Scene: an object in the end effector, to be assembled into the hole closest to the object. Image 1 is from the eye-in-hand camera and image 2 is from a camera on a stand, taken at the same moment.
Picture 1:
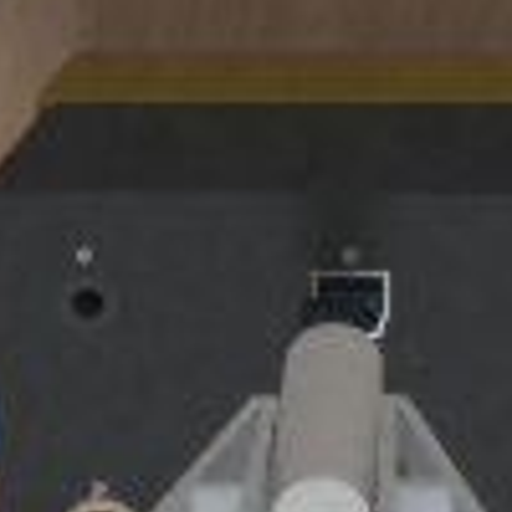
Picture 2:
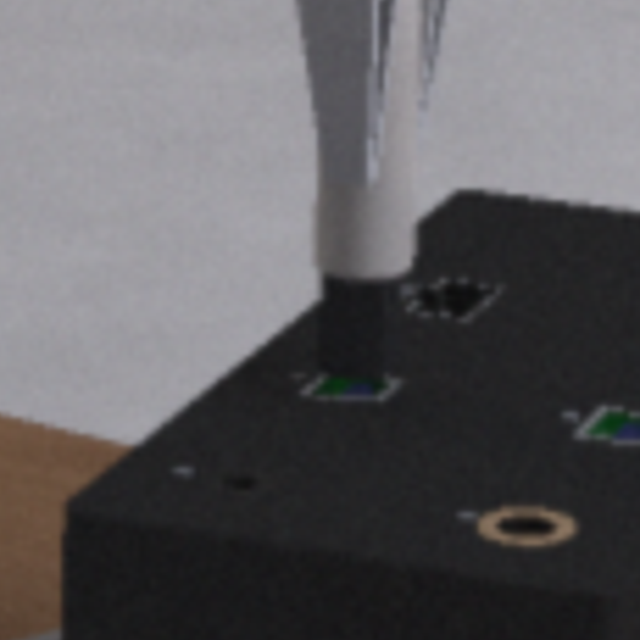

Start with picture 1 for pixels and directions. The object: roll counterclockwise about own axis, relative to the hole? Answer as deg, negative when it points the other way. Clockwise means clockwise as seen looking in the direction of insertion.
0
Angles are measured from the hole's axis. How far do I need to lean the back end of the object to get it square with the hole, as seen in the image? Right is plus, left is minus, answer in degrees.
-2°
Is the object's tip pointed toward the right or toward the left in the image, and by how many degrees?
Toward the left, 2°
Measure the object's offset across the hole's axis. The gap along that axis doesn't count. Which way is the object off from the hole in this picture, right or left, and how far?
Left, 1 mm
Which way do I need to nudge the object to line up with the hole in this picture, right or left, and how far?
Right, 1 mm
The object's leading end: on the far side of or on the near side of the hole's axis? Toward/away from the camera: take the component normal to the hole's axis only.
far side
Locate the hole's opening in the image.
(350, 304)
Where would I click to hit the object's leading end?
(337, 323)
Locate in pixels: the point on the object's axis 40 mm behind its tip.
(324, 483)
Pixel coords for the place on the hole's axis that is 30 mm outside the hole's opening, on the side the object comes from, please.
(336, 414)
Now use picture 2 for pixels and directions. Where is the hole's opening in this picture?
(353, 386)
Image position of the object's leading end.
(359, 370)
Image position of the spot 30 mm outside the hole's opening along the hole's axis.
(359, 130)
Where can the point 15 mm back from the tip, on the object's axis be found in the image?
(364, 241)
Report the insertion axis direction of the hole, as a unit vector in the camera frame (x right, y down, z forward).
[-0.03, 0.98, 0.17]
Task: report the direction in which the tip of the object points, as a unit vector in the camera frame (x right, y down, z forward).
[-0.04, 0.99, 0.15]
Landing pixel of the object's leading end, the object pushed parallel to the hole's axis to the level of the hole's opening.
(359, 392)
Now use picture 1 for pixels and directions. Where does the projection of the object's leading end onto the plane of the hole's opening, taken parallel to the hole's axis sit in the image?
(338, 314)
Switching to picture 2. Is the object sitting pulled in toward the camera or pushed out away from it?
Pulled in toward the camera, 2 mm.
